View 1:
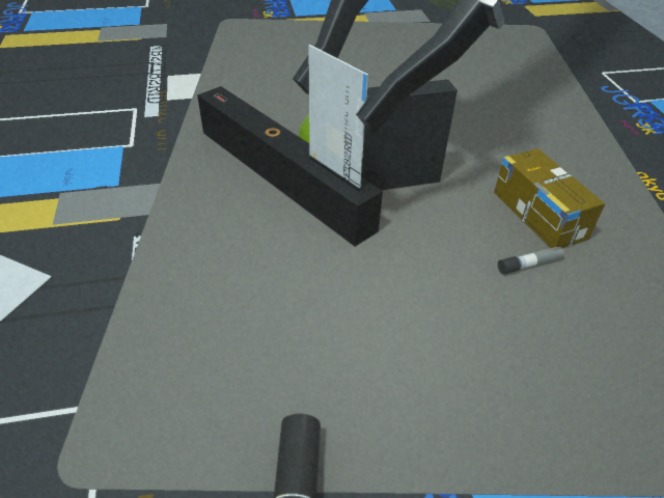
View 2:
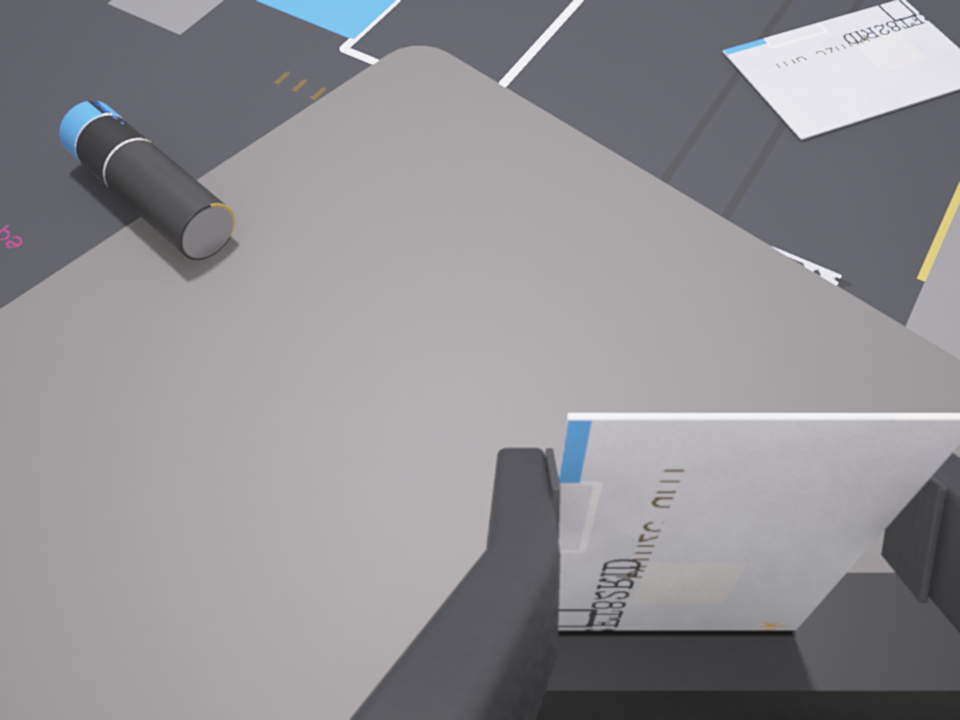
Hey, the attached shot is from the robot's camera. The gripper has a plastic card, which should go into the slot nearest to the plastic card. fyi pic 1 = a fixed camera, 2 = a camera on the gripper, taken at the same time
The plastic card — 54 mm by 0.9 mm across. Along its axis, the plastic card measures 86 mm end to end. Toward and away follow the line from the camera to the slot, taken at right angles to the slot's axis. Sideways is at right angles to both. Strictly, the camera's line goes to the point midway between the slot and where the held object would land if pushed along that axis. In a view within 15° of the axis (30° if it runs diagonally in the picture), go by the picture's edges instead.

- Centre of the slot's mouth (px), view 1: [334, 173]
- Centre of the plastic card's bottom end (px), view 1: [334, 170]
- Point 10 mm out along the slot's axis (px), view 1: [334, 162]
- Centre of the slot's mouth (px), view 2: [663, 632]
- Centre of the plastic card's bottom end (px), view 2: [665, 628]
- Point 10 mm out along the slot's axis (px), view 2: [672, 616]
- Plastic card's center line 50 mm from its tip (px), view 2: [716, 528]
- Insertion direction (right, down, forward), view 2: [0.00, 0.56, 0.83]
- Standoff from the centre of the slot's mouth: 2.5 mm
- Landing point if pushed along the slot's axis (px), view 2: [663, 631]
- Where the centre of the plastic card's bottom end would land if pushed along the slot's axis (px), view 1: [334, 173]
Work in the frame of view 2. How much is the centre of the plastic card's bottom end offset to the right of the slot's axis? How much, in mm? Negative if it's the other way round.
-0.1
